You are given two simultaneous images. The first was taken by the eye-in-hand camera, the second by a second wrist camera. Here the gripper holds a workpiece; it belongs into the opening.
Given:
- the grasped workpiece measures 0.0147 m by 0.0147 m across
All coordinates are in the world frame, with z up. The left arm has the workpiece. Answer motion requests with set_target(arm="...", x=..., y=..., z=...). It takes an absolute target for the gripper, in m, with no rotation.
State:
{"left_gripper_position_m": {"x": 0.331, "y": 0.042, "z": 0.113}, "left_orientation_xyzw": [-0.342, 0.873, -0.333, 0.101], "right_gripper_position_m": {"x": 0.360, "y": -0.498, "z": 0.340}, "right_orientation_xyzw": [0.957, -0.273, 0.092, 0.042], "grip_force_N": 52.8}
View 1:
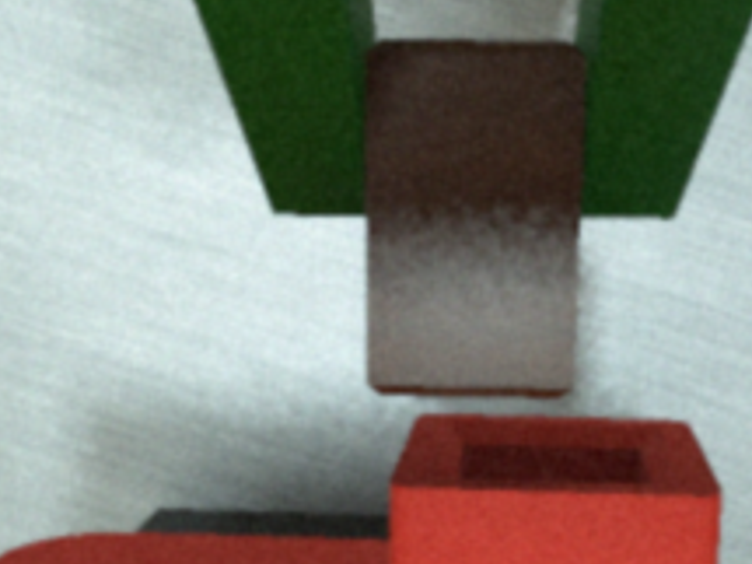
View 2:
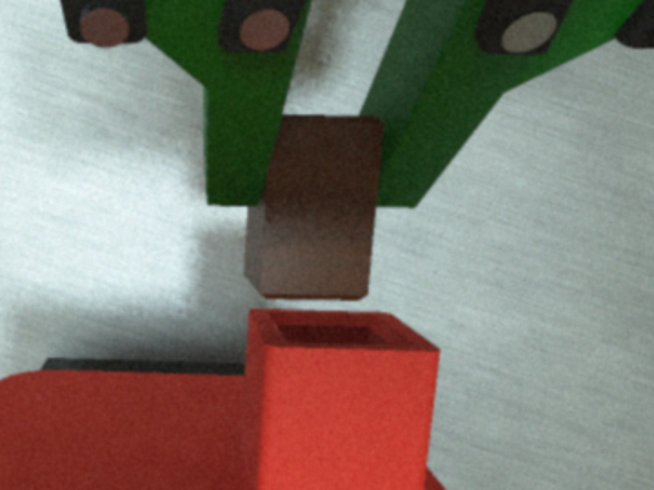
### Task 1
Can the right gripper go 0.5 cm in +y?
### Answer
set_target(arm="right", x=0.360, y=-0.493, z=0.340)
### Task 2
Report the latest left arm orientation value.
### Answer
[-0.342, 0.873, -0.333, 0.101]
